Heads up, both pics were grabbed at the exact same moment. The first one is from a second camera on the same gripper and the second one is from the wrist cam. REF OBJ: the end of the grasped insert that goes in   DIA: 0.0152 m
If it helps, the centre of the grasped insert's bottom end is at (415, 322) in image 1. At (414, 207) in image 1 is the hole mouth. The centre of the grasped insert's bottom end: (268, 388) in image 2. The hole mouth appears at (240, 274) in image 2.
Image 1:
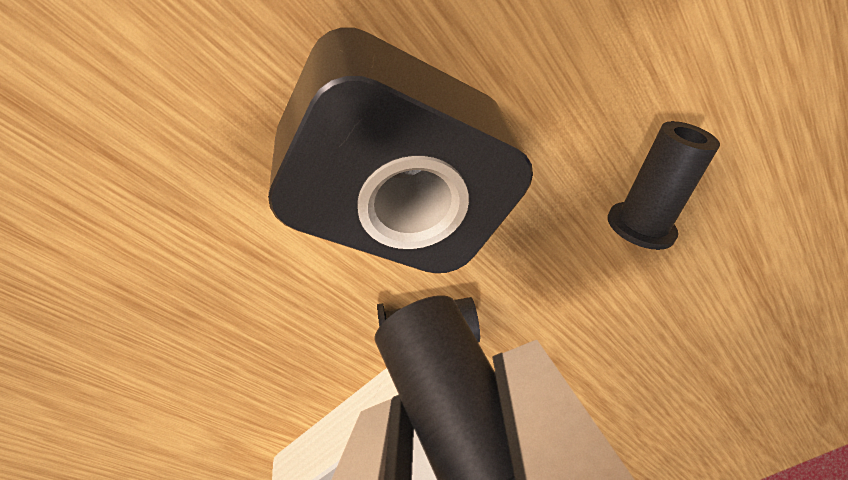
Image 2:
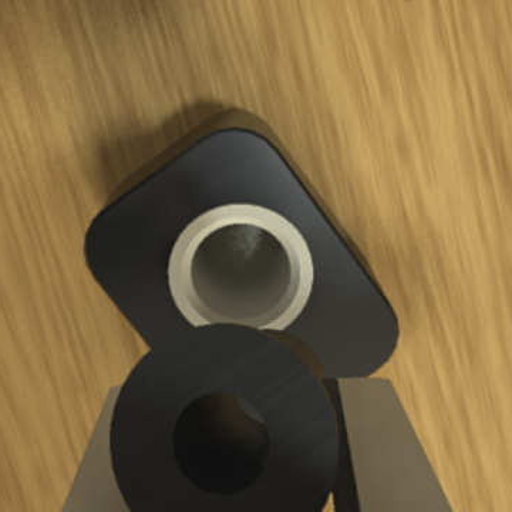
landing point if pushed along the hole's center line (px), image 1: (393, 202)
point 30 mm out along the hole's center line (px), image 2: (241, 348)
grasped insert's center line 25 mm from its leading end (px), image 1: (487, 463)

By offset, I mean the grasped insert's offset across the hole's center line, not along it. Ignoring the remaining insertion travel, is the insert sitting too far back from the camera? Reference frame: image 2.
Yes.

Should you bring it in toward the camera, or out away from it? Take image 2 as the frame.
In toward the camera

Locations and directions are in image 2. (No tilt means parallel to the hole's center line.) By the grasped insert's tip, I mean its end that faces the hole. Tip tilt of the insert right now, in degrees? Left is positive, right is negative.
-9°
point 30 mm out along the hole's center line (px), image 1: (437, 306)

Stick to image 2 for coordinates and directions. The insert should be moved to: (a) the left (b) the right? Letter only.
a

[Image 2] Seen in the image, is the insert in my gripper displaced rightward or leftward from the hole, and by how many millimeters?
Rightward, 3.3 mm
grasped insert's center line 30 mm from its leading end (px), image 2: (223, 439)
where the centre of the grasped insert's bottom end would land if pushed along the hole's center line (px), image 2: (260, 293)

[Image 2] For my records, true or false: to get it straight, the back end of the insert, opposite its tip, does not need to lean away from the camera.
False

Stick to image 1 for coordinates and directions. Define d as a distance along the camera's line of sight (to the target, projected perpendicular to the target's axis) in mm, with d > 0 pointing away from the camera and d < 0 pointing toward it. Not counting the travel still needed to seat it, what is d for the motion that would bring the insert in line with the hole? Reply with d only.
2.4

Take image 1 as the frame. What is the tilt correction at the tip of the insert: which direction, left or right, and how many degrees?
Right, 15°

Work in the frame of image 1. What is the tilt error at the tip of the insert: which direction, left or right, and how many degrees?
Left, 15°
